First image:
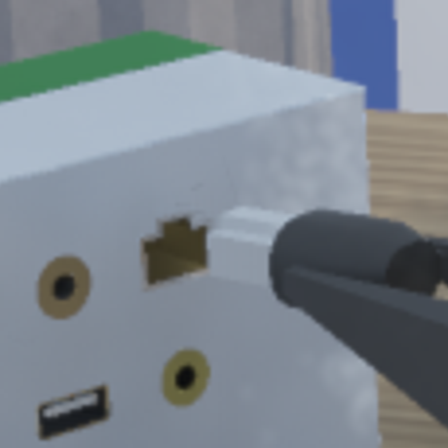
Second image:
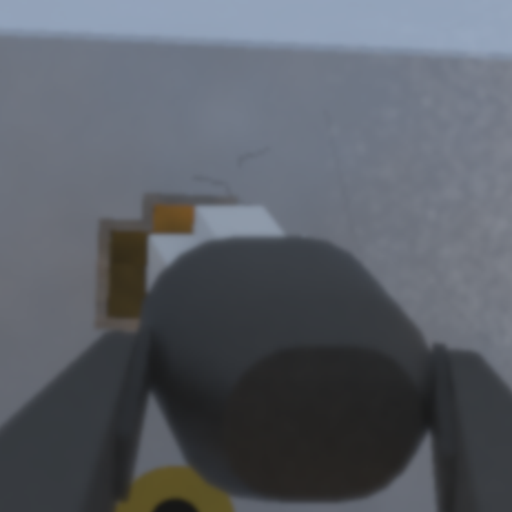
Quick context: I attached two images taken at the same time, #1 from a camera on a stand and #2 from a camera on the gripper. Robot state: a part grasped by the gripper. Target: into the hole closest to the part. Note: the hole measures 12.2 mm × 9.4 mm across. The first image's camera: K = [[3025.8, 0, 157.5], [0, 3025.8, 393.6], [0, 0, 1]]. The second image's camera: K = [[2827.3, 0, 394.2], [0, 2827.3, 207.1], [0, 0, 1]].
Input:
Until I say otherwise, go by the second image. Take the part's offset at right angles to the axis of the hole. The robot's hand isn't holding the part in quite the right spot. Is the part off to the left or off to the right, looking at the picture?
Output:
It's off to the right.
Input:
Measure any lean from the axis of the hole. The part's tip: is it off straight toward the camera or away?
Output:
Away, by 2°.
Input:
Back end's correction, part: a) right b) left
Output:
b
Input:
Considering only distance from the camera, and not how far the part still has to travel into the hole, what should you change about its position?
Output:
Move it farther from the camera
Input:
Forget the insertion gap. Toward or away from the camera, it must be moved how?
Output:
Away from the camera
